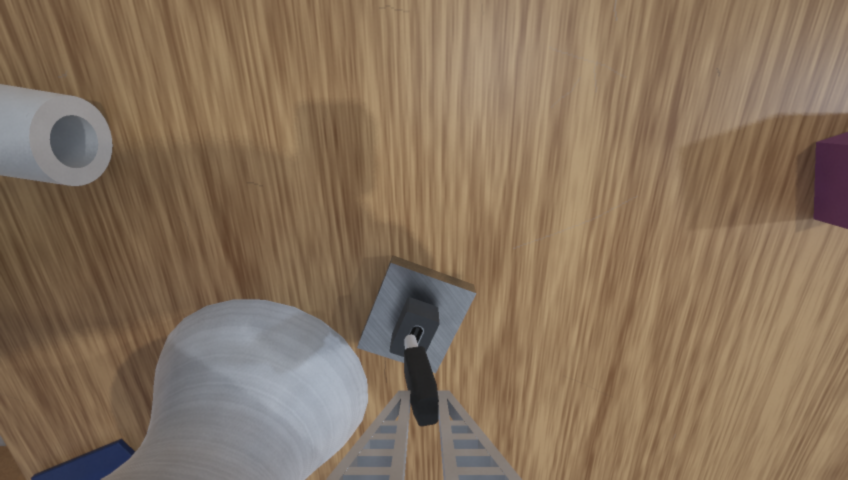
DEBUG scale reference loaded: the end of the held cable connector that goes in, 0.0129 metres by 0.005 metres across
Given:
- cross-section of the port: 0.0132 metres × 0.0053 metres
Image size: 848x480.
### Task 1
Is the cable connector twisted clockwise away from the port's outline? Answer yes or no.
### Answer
No
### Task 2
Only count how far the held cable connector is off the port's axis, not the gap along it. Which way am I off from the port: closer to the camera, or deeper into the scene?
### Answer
Closer to the camera.
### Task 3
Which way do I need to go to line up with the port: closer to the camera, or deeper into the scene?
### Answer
Deeper into the scene.
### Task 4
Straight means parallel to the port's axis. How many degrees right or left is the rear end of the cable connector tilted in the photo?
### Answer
12° right.
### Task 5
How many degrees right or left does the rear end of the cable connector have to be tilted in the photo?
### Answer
12° left.
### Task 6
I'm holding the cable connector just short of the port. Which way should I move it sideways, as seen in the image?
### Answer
Right.
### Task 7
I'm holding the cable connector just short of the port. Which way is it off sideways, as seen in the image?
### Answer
Left.
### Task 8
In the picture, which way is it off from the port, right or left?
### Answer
left
